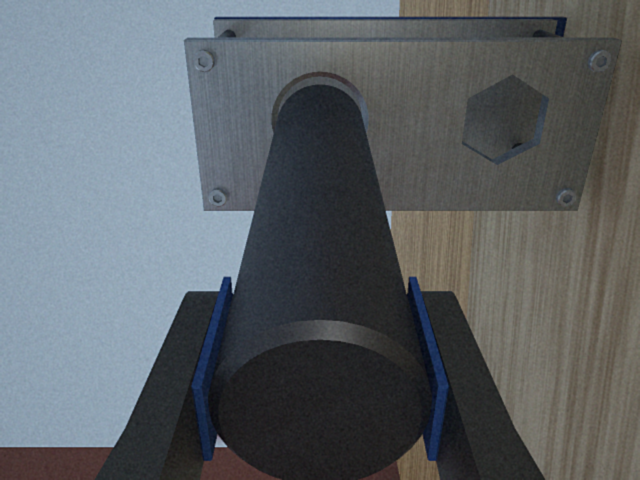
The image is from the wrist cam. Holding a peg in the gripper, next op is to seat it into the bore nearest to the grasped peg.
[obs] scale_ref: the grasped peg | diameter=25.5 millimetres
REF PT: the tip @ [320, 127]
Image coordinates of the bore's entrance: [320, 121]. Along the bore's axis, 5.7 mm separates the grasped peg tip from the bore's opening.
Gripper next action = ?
It's lined up and straight, so guide it straight in.

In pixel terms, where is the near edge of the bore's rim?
[320, 77]

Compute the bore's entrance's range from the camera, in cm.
16.5 cm

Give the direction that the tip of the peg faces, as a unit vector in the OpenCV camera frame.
[0.00, -0.48, 0.88]

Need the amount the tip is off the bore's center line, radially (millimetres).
0.0 mm
